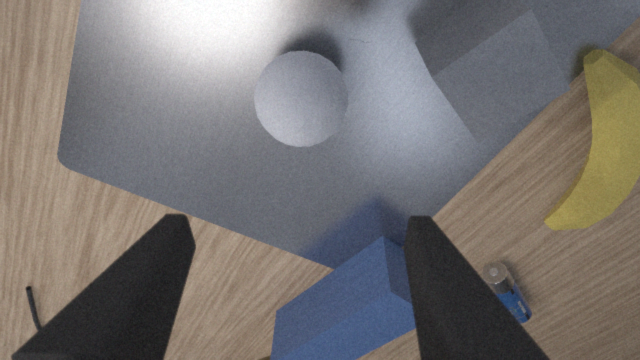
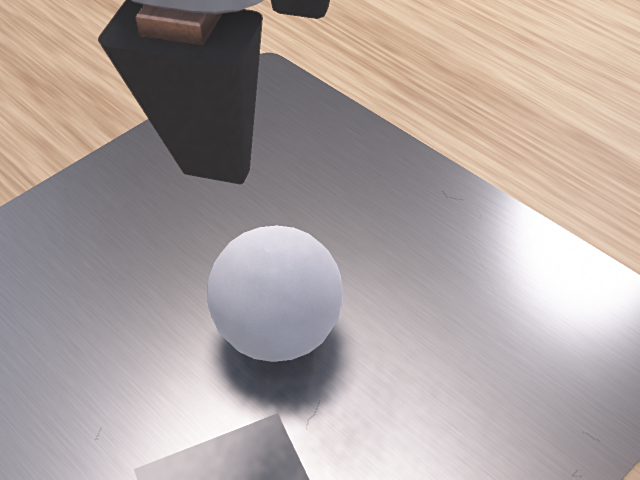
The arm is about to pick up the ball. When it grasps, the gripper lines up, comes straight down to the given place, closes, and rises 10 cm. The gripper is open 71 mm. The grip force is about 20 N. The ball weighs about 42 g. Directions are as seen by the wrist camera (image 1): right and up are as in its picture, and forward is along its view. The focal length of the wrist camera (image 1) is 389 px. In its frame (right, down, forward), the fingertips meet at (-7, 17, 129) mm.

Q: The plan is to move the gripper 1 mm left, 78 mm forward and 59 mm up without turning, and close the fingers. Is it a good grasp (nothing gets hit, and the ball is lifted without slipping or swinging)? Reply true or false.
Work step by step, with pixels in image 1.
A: Open fingertips: (238, 100) and (371, 100)
Their height above the table: 32 mm
Way in: clear.
The fingers overlap it by 19 mm from their tips.
Width at the pads: 48 mm
Once gripped, the pads press on it about 10° from head-on.
Weight: about 42 g
Center of mass: (301, 99), 3 mm horizontally from the middle of where it's gripped
The pads can hold that.
Answer: true

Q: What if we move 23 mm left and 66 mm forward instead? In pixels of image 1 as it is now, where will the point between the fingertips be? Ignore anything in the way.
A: (259, 214)

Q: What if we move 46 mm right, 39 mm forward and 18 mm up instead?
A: (410, 178)
